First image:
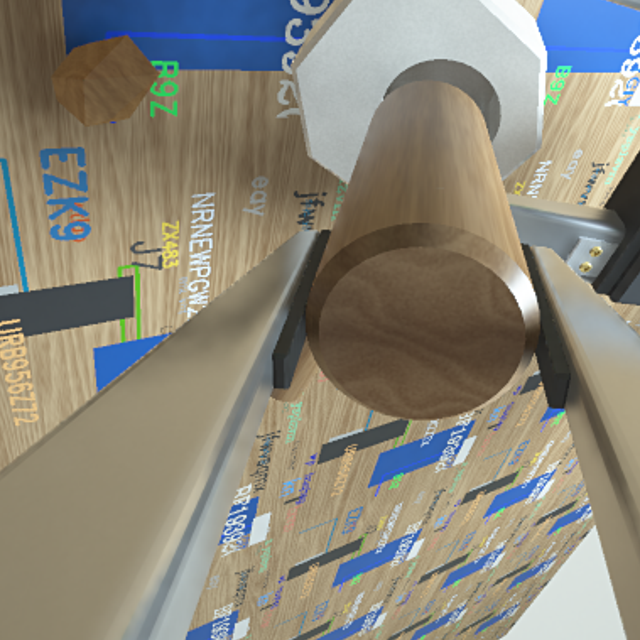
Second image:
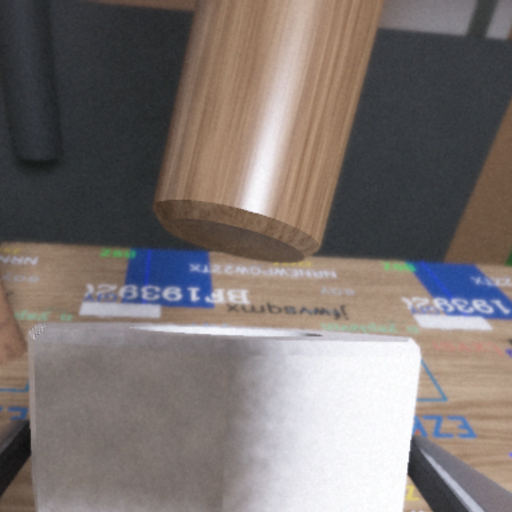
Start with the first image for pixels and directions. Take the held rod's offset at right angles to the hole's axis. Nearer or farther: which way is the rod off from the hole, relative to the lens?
Nearer

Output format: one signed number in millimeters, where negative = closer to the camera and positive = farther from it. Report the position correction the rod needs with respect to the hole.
1.6

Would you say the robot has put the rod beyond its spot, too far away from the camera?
No

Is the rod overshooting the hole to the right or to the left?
left

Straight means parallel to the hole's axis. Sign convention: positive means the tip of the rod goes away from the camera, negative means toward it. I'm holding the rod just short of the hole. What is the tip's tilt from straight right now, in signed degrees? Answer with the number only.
11

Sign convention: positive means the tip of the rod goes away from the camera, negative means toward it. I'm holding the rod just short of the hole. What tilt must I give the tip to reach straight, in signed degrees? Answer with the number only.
-11
